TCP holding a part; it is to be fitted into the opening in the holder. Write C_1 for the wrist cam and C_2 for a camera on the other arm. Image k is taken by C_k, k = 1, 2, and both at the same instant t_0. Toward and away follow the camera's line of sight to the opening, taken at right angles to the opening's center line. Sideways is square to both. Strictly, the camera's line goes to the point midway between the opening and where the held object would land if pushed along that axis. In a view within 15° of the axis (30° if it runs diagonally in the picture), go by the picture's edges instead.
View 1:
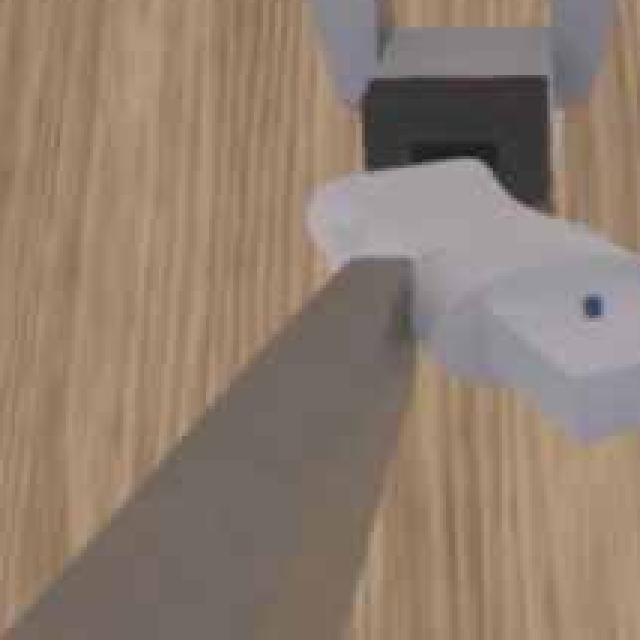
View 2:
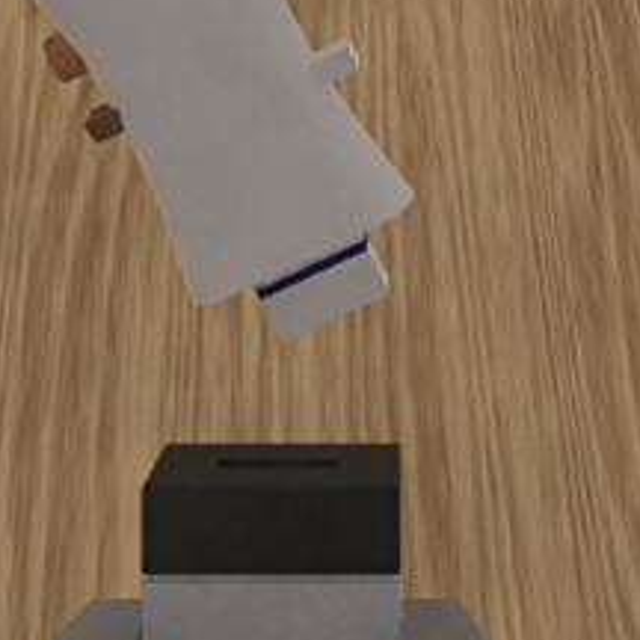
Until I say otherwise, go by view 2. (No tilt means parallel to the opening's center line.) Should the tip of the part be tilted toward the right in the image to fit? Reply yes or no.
no
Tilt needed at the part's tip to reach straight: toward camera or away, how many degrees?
Toward, 10°
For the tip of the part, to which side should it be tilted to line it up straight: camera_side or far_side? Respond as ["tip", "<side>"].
["tip", "camera_side"]
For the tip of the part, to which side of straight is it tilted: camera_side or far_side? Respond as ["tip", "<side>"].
["tip", "far_side"]
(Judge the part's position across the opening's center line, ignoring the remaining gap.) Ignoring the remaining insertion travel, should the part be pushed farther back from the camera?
Yes.
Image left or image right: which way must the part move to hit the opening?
Image left
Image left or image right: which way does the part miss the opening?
Image right
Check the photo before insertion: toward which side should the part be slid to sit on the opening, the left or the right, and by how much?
The left, 5 mm
